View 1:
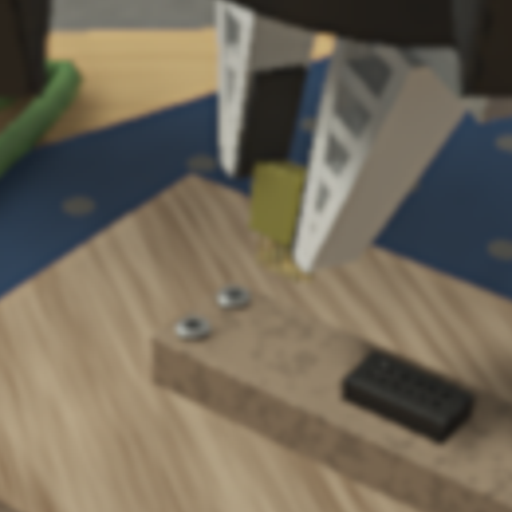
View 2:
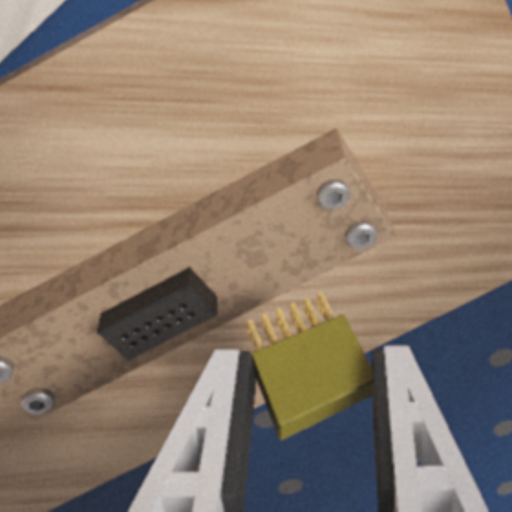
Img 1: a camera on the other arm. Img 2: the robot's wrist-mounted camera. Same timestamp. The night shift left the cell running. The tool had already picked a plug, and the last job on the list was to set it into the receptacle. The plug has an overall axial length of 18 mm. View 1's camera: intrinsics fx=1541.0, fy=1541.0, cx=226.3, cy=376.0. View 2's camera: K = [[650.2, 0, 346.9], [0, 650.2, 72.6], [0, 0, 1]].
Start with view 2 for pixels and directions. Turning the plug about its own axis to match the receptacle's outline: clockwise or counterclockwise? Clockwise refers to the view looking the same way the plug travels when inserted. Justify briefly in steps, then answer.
Across its leading end, its midline runs from (250, 325) to (319, 297)
Matched to the receptacle, that would run from (254, 332) to (316, 290)
So it's rolled about 27° clockwise
Answer: Counterclockwise
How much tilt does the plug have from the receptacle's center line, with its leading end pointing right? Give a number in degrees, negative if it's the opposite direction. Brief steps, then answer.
Leading end at (285, 311)
10 mm back along its center line: (308, 364)
If it were straight, that would be at (291, 360)
The difference has a component of 18.8 px right
At about 6.27 px/mm, that's 18.8 / 6.27 = 3.0 mm
Its tail end leans asin(3.0 / 10) = 17° that way, so its leading end points left
Answer: -17
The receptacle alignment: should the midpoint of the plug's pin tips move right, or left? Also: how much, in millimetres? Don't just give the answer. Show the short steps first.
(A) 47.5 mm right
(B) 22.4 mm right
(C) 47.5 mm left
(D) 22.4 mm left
Leading end at (285, 311), receptacle at (157, 325)
Gap along the axis ≈ 11.0 mm
Pushed straight in, it lands at (279, 265)
Its miss has a component of 122.7 px right
Scale that way ≈ 5.47 px/mm
Offset = 122.7 / 5.47 = 22.4 mm
Answer: D
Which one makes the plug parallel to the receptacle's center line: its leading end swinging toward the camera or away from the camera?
Away
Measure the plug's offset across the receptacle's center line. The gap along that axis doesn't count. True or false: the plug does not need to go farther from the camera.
False
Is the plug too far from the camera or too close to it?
Too close to the camera, by 13.2 mm.
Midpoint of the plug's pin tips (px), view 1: (283, 273)
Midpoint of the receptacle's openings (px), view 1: (408, 384)
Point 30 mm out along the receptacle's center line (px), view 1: (424, 230)
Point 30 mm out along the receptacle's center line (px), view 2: (142, 487)
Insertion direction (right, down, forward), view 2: [-0.18, -0.46, 0.87]
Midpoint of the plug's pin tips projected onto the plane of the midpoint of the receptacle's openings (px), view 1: (281, 326)
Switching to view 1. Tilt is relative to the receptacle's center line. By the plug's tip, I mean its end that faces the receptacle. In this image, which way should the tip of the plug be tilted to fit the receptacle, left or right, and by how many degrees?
Right, 3 degrees
